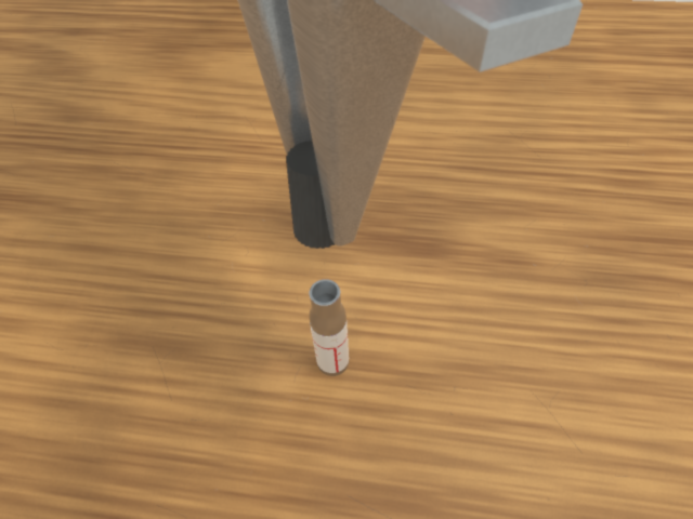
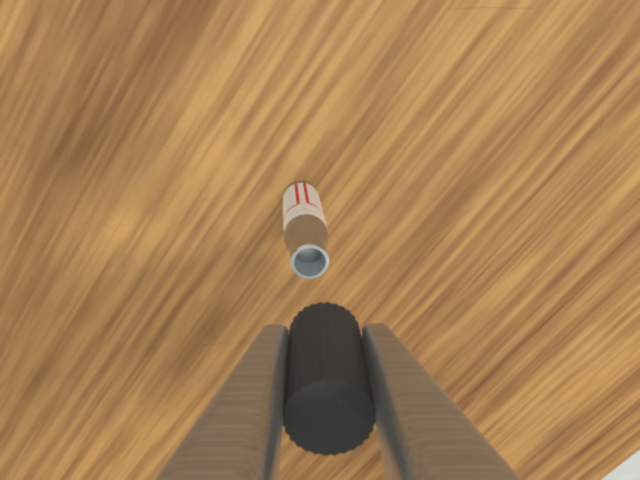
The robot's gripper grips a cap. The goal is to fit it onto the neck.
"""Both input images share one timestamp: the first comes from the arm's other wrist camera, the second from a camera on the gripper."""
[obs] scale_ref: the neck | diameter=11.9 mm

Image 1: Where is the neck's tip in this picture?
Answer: (324,291)
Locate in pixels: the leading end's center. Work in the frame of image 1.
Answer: (319,229)
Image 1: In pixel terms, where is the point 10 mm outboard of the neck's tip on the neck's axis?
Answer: (322,277)
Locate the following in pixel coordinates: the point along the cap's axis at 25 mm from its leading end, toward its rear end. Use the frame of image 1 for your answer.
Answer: (316,166)
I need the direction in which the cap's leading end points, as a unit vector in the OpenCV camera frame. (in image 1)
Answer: [0.01, 0.66, 0.75]
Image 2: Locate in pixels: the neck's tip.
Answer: (310,262)
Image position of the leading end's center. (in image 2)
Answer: (324,333)
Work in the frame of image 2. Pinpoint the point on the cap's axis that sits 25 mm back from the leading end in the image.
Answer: (328,406)
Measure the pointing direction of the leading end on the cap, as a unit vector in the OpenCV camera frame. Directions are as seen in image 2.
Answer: [0.00, -0.34, 0.94]
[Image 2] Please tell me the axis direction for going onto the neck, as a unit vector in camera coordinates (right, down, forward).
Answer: [-0.07, -0.41, 0.91]
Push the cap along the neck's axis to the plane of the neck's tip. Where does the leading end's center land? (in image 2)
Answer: (313,261)
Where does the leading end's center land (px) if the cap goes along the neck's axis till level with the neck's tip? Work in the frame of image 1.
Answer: (326,293)
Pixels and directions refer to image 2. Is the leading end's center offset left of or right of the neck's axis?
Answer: right
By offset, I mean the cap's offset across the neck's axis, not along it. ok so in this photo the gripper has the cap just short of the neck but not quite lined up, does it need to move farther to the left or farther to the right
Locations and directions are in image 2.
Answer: farther to the left
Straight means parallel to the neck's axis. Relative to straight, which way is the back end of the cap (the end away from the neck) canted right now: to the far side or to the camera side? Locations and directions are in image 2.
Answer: Camera side
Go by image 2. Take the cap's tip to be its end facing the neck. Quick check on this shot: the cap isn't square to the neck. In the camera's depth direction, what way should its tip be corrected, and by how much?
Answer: Toward the camera, 5°
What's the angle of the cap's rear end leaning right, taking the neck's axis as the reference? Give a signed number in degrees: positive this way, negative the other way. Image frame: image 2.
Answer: -3
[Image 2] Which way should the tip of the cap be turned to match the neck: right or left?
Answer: Left
